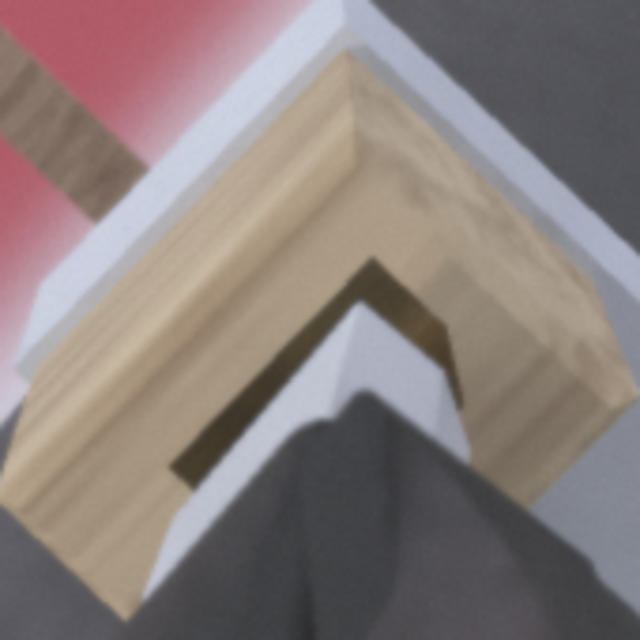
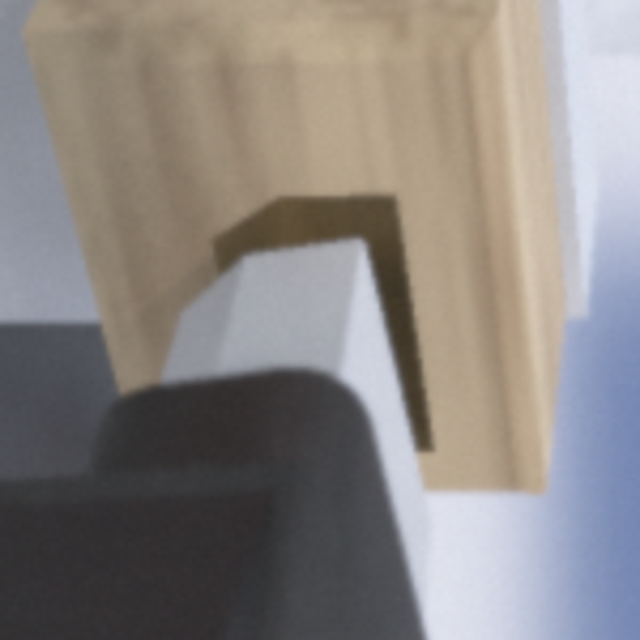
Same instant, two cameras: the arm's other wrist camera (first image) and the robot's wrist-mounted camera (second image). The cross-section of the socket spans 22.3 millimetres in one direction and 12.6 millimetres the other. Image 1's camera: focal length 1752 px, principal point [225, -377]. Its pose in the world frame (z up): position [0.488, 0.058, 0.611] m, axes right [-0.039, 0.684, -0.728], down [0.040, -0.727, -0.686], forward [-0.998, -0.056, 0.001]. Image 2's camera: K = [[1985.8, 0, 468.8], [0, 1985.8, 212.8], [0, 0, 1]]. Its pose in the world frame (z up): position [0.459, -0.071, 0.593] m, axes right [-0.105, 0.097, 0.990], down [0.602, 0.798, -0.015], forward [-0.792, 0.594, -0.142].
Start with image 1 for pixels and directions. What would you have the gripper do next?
Tilt the held plug's back end 9° to the right and 2° toward the viewer, pivoting on its tip. Twist it 6° clockwise, as seen from its back end. Then slide it straight in.
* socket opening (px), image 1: [330, 419]
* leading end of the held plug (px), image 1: [333, 466]
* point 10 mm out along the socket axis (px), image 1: [333, 491]
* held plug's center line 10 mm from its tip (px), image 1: [312, 552]
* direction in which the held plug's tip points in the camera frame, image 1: [0.20, -0.08, 0.98]
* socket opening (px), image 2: [323, 330]
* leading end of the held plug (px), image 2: [305, 397]
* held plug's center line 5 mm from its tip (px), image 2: [296, 443]
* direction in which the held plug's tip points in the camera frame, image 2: [0.03, -0.48, 0.88]
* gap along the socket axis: 7 mm
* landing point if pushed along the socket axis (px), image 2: [322, 330]
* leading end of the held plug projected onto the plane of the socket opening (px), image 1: [331, 420]
